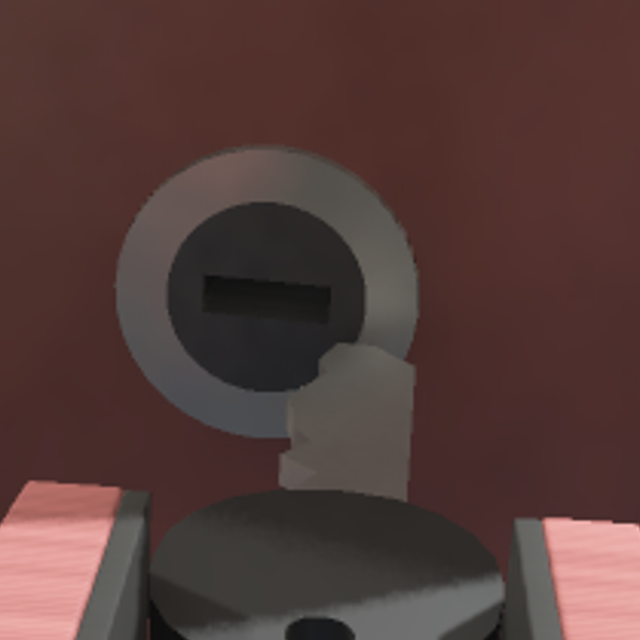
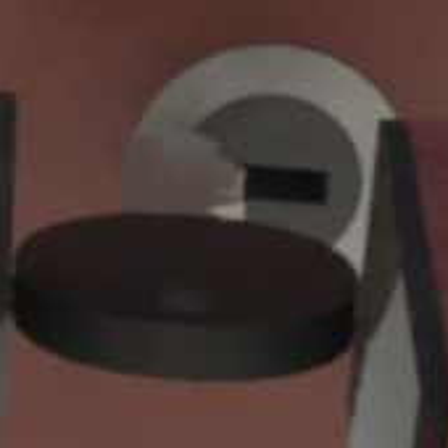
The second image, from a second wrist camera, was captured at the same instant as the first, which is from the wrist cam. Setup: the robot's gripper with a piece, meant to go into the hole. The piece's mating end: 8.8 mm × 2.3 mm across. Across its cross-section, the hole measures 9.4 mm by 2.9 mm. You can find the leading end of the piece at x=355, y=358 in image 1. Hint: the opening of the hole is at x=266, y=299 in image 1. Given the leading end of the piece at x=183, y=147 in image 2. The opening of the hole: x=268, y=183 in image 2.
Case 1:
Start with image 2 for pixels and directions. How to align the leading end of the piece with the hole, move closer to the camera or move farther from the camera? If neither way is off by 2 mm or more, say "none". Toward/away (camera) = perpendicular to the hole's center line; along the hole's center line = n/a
farther

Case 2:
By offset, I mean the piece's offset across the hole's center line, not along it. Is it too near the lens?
Yes

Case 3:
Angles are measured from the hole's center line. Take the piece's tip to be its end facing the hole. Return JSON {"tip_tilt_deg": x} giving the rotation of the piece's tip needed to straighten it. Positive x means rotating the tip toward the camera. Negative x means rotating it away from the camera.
{"tip_tilt_deg": 4}

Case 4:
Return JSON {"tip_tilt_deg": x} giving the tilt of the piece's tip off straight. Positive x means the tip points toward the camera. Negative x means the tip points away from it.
{"tip_tilt_deg": -4}
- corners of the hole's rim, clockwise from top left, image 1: x=203, y=274, x=331, y=286, x=328, y=324, x=201, y=311
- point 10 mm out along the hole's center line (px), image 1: x=253, y=350
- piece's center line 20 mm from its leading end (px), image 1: x=338, y=492
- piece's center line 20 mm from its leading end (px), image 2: x=183, y=225
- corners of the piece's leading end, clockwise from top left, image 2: x=166, y=131, x=201, y=133, x=199, y=162, x=164, y=160
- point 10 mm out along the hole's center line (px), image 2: x=274, y=229
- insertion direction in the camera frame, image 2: [0.01, -0.34, 0.94]
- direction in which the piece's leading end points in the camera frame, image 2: [0.01, -0.28, 0.96]
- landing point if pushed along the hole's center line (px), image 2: x=183, y=138
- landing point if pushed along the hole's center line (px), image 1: x=356, y=348
